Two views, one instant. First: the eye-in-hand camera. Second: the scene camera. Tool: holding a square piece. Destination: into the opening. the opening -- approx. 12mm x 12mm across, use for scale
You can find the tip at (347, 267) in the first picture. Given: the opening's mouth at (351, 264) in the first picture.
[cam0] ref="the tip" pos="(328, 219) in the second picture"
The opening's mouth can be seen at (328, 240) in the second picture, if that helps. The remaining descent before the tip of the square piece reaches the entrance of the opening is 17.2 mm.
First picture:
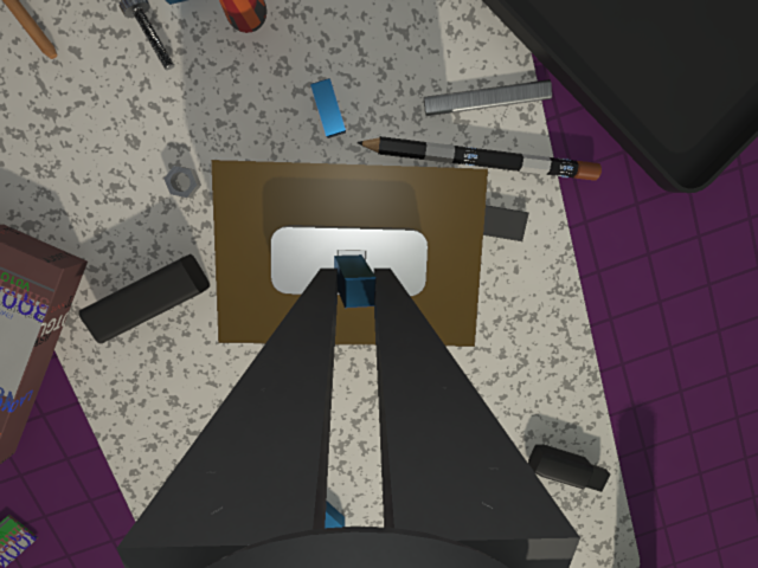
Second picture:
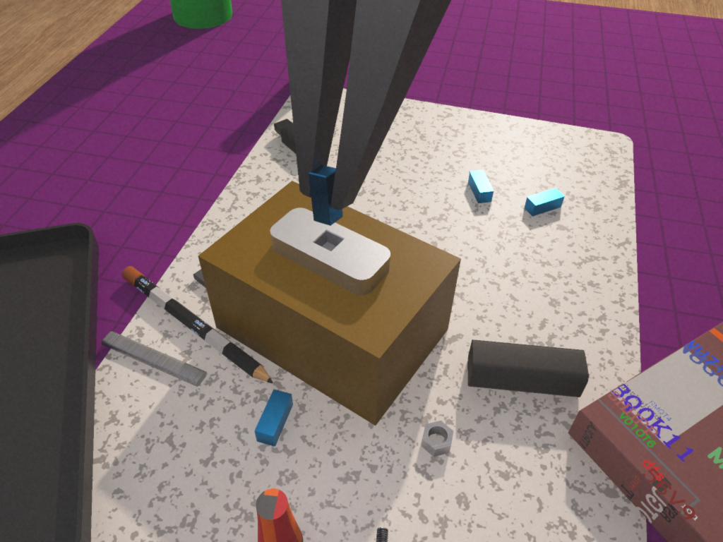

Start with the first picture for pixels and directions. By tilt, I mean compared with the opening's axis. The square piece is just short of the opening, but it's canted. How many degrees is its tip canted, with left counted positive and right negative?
+10°
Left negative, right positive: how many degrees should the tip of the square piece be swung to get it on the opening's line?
10°
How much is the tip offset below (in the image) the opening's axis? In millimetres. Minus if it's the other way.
-1.5
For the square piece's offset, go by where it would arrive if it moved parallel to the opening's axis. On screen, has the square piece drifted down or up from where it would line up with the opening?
Up
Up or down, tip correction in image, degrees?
Down 8°
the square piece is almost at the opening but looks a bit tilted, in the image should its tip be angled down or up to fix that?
its tip should be angled down.
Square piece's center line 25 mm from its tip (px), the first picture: (358, 289)
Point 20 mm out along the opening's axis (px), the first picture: (350, 272)
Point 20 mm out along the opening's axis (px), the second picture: (327, 213)
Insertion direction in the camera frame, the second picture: [-0.01, 0.69, 0.72]
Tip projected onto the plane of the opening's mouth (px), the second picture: (329, 242)
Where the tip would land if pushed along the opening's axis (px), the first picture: (348, 261)
